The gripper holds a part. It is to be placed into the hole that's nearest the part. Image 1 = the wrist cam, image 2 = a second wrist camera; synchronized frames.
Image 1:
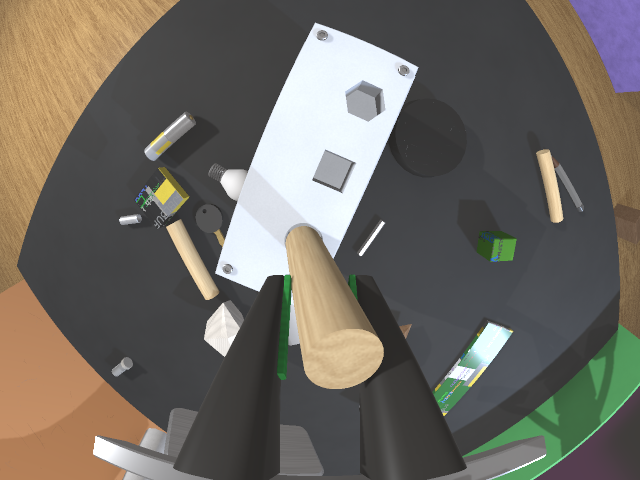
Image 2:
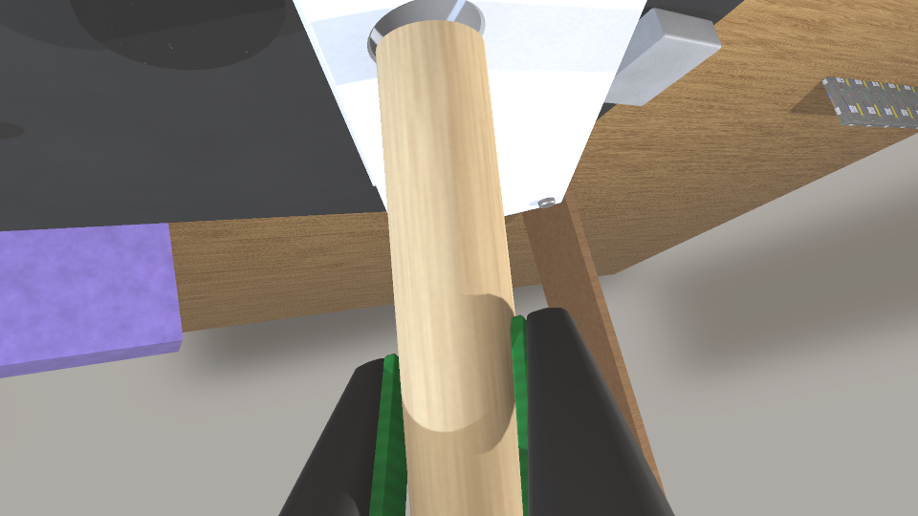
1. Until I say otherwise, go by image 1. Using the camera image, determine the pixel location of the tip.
(303, 243)

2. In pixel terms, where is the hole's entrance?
(303, 241)

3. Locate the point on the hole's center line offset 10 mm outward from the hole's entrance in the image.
(302, 249)

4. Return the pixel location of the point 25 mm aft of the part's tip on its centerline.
(310, 264)

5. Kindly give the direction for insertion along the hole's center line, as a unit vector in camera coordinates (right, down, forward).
[0.00, -0.29, 0.96]

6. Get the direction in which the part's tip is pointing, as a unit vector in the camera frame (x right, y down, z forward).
[-0.16, -0.28, 0.95]

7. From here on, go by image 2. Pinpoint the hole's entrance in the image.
(426, 38)

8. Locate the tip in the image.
(430, 51)

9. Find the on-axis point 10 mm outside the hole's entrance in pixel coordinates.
(443, 99)

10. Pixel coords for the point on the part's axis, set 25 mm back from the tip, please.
(446, 223)

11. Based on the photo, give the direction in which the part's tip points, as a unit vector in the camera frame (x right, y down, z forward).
[-0.09, -0.98, 0.19]

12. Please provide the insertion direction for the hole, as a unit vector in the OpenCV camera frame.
[-0.24, -0.94, 0.25]

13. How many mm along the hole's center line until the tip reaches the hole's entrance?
2.3 mm

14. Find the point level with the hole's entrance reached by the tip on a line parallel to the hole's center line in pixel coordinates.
(426, 38)

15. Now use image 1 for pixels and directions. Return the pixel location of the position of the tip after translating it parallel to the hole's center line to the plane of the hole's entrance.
(303, 241)

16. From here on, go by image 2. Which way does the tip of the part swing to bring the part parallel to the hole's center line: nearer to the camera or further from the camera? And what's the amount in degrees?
3 deg further

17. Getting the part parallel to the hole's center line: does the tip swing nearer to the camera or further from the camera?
further

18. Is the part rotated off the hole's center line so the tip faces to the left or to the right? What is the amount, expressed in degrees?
9 deg right

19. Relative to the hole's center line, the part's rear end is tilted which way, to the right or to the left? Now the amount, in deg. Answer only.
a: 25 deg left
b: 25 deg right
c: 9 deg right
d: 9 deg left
d

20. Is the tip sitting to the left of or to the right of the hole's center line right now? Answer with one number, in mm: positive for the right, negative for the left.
0.0

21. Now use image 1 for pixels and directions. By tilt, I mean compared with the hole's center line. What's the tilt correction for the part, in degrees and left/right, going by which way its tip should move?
9° right

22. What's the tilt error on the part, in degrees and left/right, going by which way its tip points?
9° left
